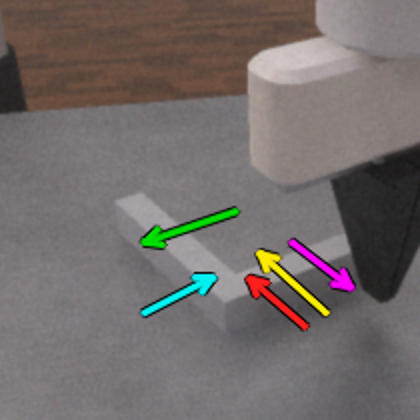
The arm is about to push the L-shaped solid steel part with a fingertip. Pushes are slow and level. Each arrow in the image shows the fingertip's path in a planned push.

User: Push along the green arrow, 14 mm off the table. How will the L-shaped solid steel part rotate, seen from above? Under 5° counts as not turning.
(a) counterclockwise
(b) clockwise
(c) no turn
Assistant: a
